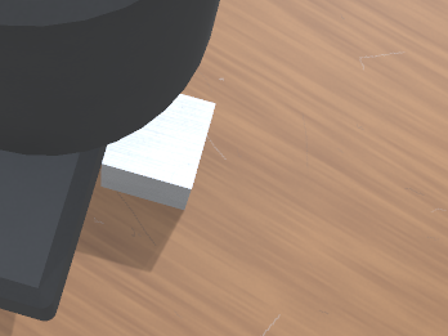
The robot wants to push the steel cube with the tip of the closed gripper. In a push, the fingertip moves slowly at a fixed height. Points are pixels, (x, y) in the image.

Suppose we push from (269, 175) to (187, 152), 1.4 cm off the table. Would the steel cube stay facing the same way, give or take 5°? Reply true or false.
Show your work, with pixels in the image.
In the image, it goes mostly left.
The center of mass is at (156, 146).
The push's line passes through the center of mass.
Pushing left, through the center of mass, slides it with almost no turn.
Answer: true
